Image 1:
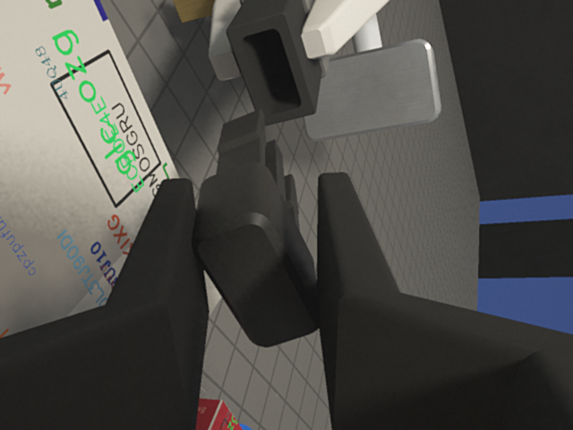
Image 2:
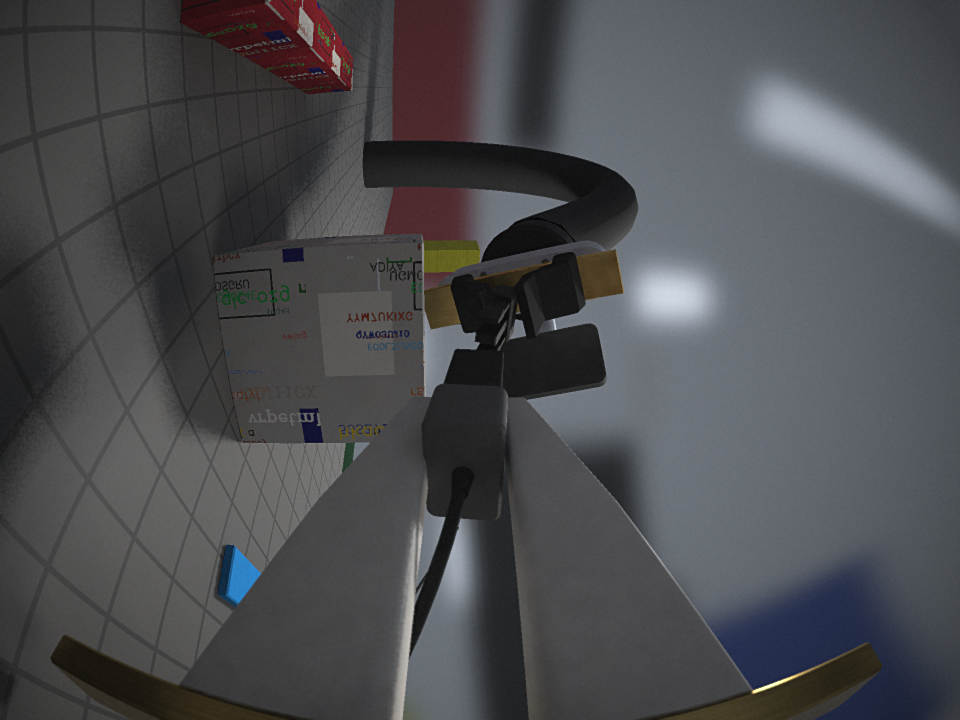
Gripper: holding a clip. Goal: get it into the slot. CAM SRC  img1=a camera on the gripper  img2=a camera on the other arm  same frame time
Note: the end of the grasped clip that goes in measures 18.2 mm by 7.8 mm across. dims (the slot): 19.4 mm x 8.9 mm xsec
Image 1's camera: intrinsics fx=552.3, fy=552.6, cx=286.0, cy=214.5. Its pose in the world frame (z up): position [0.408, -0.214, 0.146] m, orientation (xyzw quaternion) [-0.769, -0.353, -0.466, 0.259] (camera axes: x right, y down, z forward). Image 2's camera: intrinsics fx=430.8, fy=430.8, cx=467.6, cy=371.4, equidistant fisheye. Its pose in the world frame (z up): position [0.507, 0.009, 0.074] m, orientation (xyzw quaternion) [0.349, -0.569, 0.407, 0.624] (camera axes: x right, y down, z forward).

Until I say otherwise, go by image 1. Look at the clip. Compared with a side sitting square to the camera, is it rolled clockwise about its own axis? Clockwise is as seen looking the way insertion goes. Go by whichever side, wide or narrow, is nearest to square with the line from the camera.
No
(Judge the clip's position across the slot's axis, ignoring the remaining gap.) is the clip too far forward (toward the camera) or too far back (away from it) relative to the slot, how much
too far back, 3.3 mm
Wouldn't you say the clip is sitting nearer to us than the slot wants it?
No
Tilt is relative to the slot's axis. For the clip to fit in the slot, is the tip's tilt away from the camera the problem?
Yes
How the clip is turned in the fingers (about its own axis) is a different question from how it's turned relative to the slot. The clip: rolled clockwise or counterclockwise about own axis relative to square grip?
Counterclockwise
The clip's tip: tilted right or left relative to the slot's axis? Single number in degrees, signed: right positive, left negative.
-7
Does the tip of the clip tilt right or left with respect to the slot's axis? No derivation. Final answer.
Left
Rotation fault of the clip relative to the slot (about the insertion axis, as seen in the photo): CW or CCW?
CCW
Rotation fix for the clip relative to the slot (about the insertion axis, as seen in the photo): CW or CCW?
CW
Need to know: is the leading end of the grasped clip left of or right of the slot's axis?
Right
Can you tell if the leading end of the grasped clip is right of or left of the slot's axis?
Right
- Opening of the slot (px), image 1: (272, 73)
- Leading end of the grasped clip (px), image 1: (259, 153)
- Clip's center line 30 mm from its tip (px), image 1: (259, 248)
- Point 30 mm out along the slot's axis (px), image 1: (251, 135)
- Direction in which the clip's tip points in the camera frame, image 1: [-0.04, -0.55, 0.84]
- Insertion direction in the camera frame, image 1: [0.11, -0.59, 0.80]
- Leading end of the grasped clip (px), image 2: (485, 339)
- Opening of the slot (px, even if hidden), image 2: (478, 387)
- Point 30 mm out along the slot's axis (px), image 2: (484, 349)
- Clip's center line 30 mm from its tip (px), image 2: (500, 315)
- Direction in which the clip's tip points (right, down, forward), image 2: [-0.25, 0.40, -0.88]
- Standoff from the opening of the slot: 2.96 cm
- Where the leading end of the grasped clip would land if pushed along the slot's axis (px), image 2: (479, 375)
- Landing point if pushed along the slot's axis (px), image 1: (278, 89)
